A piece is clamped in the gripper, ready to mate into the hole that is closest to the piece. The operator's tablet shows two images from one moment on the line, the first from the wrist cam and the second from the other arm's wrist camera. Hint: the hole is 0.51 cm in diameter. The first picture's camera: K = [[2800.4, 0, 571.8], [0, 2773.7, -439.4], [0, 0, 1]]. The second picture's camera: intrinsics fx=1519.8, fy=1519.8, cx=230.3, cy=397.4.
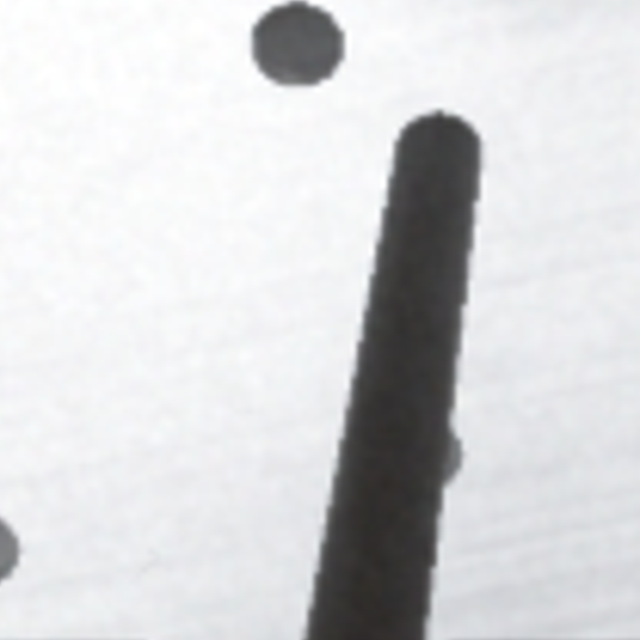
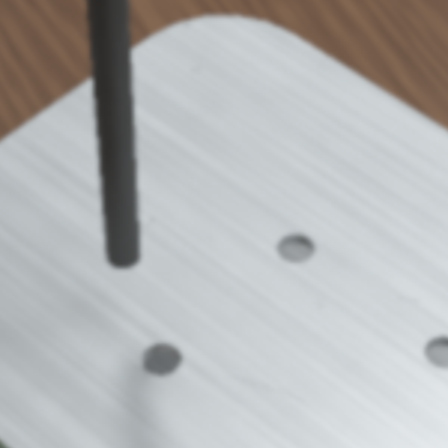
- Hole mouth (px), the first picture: [297, 45]
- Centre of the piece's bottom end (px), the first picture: [439, 148]
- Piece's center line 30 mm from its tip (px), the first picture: [383, 519]
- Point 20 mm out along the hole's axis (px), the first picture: [255, 230]
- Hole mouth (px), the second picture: [161, 359]
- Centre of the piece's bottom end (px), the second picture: [123, 257]
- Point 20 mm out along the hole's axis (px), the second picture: [154, 254]
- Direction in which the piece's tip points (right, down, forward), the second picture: [-0.02, 0.57, 0.82]
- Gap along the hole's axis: 11.7 mm
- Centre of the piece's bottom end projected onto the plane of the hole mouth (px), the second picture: [129, 317]
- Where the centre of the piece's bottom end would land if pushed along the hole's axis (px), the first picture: [449, 45]
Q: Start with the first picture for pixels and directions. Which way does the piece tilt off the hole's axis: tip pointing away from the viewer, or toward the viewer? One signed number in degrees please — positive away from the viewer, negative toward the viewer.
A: -0.9
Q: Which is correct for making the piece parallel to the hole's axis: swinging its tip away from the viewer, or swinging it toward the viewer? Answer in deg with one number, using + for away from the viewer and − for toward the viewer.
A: 0.9
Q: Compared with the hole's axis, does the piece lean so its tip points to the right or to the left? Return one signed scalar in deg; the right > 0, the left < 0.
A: 1.3
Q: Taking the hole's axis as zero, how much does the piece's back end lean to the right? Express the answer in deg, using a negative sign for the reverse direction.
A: -1.3
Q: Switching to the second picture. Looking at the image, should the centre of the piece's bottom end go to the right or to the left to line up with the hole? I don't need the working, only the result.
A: Right
